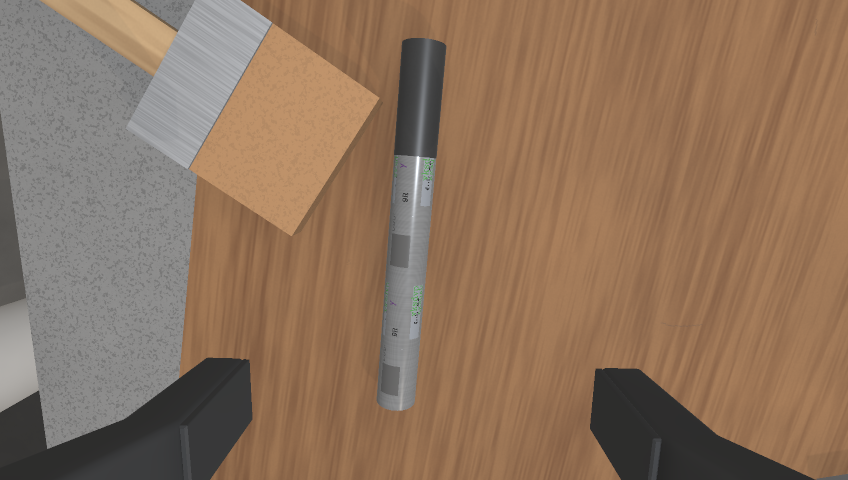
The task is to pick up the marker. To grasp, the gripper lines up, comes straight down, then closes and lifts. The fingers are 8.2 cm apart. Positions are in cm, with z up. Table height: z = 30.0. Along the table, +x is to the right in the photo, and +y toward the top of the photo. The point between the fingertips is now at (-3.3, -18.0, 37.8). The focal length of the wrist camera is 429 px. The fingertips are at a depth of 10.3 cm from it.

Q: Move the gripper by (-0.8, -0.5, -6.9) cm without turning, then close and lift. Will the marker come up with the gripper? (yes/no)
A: yes

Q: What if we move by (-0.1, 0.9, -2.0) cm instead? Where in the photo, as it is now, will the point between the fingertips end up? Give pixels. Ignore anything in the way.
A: (420, 326)

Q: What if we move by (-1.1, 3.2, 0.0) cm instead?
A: (374, 262)

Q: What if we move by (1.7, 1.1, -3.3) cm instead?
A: (477, 305)

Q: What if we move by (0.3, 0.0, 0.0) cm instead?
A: (434, 393)

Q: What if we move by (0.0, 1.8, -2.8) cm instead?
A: (423, 289)

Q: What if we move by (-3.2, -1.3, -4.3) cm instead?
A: (329, 364)
